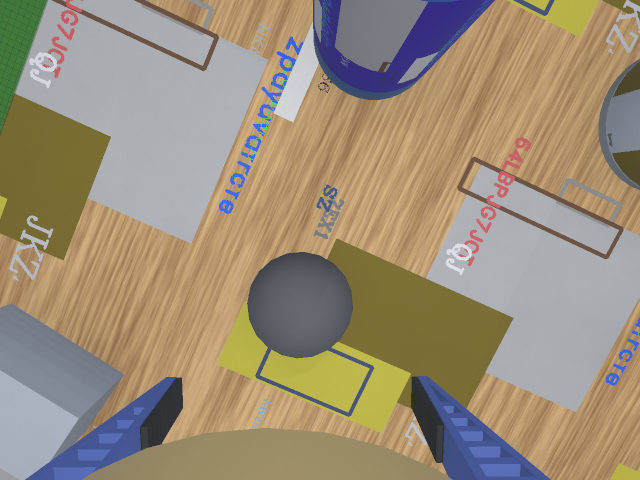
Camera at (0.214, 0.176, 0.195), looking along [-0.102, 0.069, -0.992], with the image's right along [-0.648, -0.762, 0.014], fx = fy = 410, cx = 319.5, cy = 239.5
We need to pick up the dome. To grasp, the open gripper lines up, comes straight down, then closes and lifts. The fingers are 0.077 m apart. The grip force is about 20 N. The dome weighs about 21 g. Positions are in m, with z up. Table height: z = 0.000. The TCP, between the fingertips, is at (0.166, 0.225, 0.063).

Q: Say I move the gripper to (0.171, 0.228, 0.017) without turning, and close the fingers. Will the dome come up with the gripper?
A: No.

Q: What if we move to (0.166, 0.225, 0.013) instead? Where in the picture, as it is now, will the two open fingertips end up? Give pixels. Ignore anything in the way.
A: (217, 339) and (385, 338)

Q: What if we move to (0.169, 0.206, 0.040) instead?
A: (232, 326) and (429, 325)
